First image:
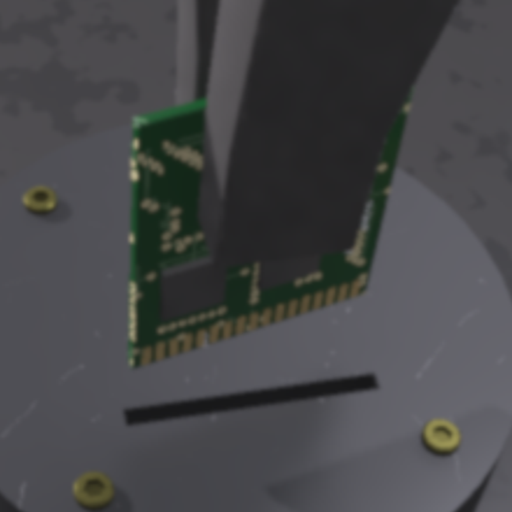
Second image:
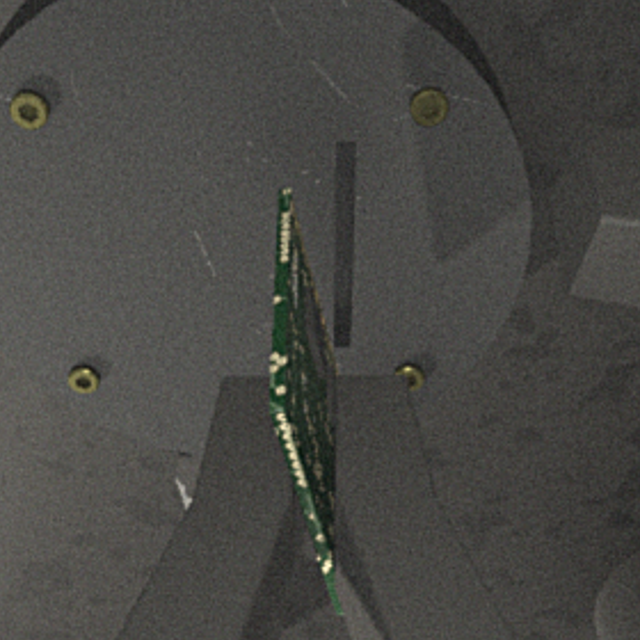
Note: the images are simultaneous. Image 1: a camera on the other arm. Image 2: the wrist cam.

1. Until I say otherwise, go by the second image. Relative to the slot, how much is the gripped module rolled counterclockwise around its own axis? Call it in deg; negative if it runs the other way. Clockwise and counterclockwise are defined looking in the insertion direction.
+11.9

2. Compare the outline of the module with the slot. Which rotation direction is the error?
Counterclockwise

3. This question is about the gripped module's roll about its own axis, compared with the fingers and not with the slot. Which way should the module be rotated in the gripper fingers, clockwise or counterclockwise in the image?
Clockwise

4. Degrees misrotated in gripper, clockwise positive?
-11.9°

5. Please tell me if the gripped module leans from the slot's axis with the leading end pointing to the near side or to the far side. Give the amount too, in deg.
0.0°
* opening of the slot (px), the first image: [253, 398]
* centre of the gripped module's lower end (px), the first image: [249, 327]
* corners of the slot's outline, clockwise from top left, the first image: [122, 409], [374, 372], [380, 388], [126, 426]
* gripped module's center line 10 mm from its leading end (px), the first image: [256, 280]
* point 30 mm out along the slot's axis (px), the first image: [273, 260]
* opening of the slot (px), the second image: [344, 252]
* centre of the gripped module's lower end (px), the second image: [312, 293]
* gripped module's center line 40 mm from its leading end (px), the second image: [313, 493]
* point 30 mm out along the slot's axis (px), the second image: [349, 379]
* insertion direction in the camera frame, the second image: [0.00, -0.68, 0.73]
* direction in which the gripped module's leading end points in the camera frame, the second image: [0.00, -0.68, 0.73]
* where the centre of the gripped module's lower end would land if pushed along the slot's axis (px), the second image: [312, 253]
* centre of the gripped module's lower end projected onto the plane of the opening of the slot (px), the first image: [243, 371]
